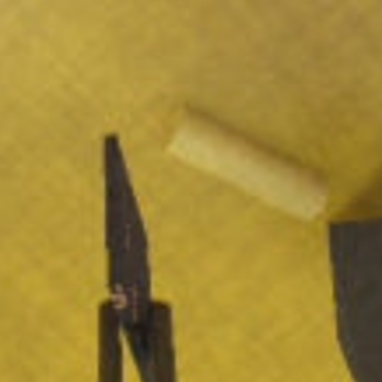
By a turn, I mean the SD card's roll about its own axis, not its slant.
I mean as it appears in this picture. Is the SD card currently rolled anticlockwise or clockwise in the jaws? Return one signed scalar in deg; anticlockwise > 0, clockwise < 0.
15
